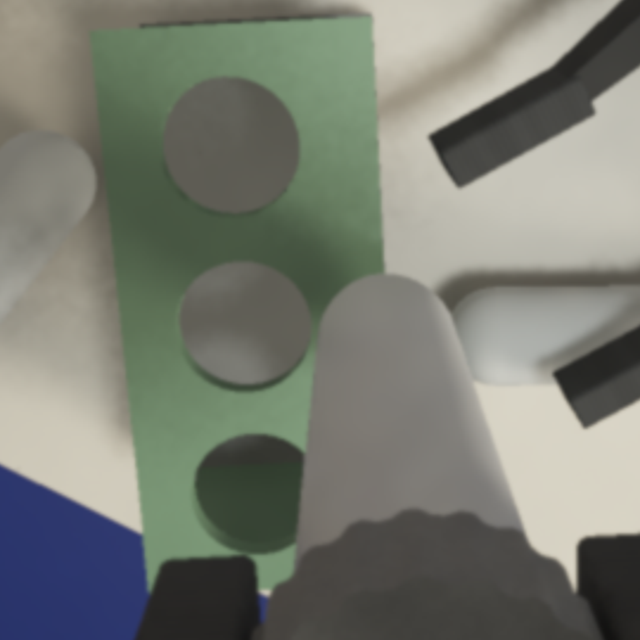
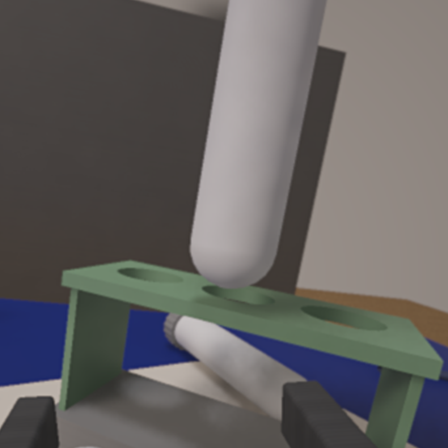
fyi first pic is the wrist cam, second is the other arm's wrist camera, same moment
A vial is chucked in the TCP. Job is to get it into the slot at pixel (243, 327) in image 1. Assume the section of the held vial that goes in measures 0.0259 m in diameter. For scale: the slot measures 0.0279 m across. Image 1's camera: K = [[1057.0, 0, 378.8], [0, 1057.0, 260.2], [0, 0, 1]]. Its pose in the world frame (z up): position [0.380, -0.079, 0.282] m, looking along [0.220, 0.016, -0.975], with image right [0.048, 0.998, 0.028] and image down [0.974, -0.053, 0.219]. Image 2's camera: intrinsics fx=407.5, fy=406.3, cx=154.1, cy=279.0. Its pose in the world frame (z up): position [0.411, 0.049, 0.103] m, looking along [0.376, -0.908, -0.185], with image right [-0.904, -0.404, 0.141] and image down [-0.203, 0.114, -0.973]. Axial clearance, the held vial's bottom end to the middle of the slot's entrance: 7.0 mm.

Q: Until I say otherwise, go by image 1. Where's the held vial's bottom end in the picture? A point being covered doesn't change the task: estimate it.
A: [384, 324]

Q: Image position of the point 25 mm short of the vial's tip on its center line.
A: [388, 363]

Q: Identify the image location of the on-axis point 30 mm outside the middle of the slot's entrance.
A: [227, 375]

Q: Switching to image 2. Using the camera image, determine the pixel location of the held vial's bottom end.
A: [225, 286]

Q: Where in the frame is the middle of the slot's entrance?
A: [237, 294]

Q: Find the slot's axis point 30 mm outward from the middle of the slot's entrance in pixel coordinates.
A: [252, 215]

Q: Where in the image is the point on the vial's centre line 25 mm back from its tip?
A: [240, 206]

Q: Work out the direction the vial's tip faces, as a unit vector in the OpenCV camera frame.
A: [-0.14, 0.97, 0.18]

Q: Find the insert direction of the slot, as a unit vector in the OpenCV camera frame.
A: [-0.14, 0.97, 0.18]

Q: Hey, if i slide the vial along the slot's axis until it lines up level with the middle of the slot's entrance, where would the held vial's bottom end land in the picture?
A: [221, 308]

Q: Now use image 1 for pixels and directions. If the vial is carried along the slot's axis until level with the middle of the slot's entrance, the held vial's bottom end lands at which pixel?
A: [383, 314]

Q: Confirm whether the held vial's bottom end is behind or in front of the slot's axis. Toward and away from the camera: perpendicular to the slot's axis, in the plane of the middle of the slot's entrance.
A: In front

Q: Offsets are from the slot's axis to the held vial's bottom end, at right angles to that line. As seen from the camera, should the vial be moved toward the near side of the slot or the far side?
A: far

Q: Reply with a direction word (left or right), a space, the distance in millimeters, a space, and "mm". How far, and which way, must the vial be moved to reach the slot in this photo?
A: left 28 mm

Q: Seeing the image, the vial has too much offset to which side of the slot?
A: The right

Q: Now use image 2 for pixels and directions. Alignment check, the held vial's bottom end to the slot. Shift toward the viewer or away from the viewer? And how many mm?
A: 28 mm away

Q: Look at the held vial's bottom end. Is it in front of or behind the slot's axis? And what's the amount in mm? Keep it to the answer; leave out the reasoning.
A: 28 mm in front
